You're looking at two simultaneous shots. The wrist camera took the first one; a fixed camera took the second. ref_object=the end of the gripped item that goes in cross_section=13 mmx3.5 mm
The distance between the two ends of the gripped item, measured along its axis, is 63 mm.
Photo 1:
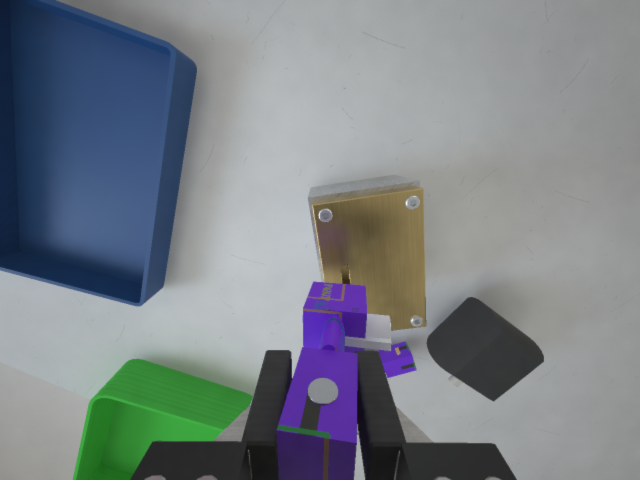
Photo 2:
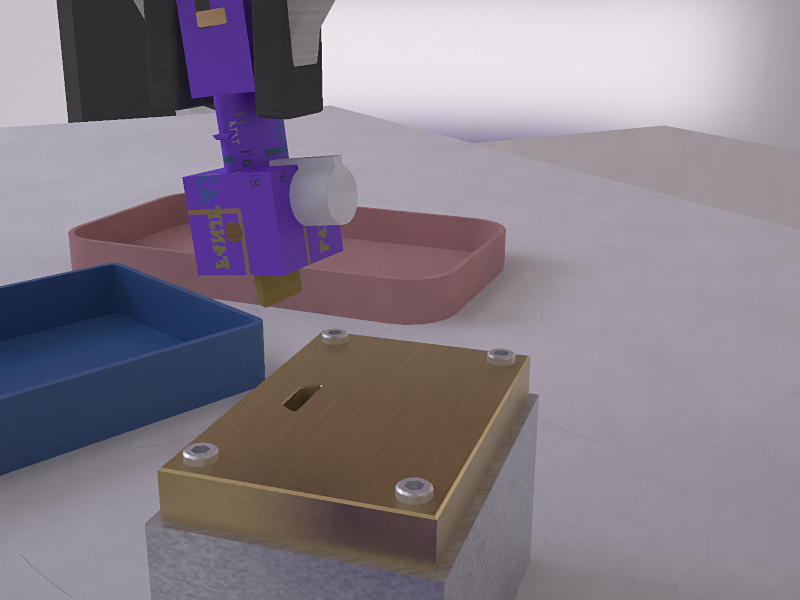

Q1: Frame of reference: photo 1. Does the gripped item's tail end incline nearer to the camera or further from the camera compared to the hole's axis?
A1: Nearer
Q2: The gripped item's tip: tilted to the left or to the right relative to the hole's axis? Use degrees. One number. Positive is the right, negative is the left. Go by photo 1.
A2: +8.1
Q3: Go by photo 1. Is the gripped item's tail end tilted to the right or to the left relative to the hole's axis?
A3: Left
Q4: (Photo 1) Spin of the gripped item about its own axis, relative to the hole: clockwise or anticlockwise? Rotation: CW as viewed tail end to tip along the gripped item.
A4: Clockwise
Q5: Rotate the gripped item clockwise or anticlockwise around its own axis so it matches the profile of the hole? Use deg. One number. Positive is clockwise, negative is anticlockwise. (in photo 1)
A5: -9.3
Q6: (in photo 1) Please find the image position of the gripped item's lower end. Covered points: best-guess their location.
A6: (339, 298)
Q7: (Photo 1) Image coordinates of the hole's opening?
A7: (345, 276)
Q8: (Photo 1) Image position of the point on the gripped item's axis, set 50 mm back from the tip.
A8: (324, 404)
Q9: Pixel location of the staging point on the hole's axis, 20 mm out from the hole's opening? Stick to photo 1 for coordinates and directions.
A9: (350, 297)
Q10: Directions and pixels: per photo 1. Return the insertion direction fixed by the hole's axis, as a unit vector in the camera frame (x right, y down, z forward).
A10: [0.00, -0.31, 0.95]
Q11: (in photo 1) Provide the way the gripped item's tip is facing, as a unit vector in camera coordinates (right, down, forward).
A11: [0.14, -0.29, 0.95]
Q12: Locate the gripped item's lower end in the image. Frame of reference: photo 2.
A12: (277, 299)
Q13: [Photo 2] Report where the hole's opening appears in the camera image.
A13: (300, 396)
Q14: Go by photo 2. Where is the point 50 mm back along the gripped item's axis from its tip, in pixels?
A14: (239, 39)
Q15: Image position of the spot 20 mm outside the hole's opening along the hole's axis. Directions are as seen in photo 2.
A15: (297, 302)
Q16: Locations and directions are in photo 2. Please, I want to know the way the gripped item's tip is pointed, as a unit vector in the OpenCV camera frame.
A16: [0.11, 0.97, 0.23]
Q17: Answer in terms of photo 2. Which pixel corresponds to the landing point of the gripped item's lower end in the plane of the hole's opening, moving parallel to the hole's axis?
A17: (280, 392)
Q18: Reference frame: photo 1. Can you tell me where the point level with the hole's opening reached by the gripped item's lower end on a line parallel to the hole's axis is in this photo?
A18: (336, 276)
